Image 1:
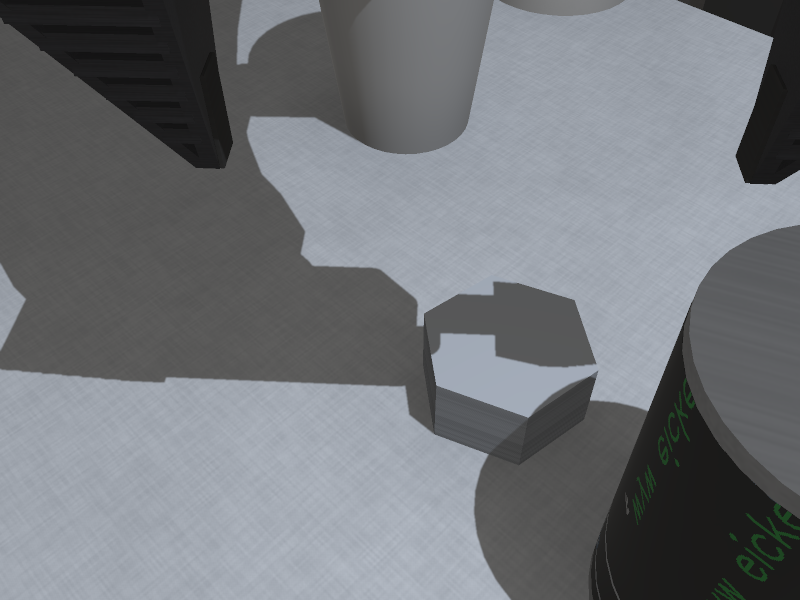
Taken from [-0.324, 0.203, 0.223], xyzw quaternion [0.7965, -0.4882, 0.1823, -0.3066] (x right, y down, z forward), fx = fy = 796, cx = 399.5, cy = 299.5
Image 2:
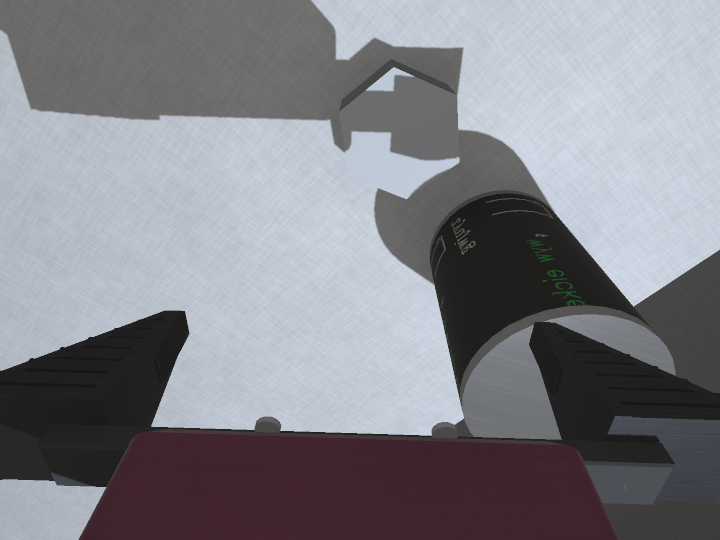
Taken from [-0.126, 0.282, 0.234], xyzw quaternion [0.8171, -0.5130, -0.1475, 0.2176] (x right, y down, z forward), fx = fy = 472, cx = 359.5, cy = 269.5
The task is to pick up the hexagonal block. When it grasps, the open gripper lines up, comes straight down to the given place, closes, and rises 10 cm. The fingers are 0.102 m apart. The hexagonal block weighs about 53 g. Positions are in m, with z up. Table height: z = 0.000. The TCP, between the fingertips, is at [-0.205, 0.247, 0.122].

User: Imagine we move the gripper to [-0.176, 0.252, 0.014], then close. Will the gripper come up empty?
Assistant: No

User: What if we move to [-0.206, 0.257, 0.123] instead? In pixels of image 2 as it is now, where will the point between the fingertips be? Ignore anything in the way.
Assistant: [324, 321]

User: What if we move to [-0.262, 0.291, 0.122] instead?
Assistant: [164, 404]
